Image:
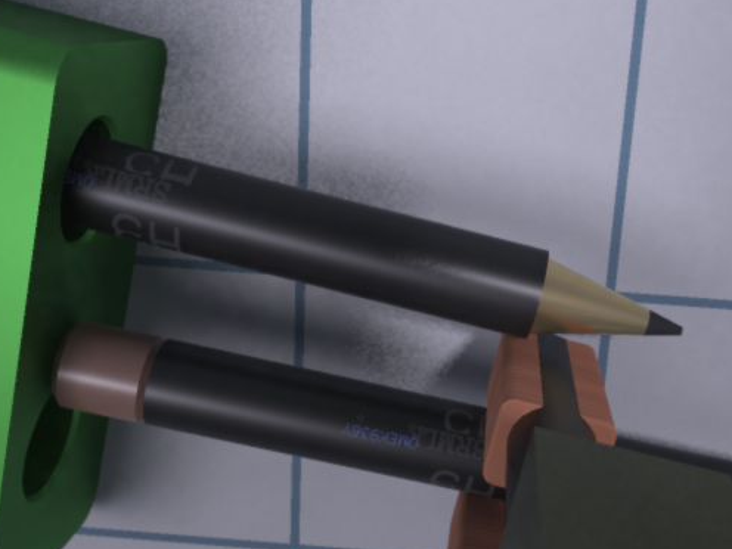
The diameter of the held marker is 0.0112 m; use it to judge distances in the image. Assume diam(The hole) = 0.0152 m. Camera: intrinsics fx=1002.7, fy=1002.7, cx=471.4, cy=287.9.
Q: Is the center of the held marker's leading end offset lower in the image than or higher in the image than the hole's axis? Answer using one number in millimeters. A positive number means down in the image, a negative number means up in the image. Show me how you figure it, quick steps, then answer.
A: Leading end at [66, 361], hole at [53, 439]
Gap along the axis ≈ 0.3 mm
Pushed straight in, it lands at [64, 361]
Its miss has a component of 79.2 px up in the image
Scale that way ≈ 7.96 px/mm
Offset = 79.2 / 7.96 = 9.9 mm
So: -9.9

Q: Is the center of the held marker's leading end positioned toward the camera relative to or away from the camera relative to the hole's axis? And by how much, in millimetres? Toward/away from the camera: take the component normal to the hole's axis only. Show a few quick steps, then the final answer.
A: Leading end at [66, 361], hole at [53, 439]
Gap along the axis ≈ 0.3 mm
Pushed straight in, it lands at [64, 361]
Its miss has a component of 13.7 px toward the camera
Scale that way ≈ 2.62 px/mm
Offset = 13.7 / 2.62 = 5.2 mm
So: toward, 5.2 mm

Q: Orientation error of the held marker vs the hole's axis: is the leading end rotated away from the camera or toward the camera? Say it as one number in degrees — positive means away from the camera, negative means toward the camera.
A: -1

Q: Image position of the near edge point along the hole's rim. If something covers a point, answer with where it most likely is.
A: [32, 437]

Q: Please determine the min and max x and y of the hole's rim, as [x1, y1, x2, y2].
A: [25, 383, 78, 497]

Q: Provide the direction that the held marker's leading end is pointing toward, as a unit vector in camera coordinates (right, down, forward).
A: [-0.97, -0.22, -0.05]

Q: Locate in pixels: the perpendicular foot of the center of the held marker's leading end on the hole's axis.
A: [55, 440]

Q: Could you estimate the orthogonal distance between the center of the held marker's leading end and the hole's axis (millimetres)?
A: 11.3 mm
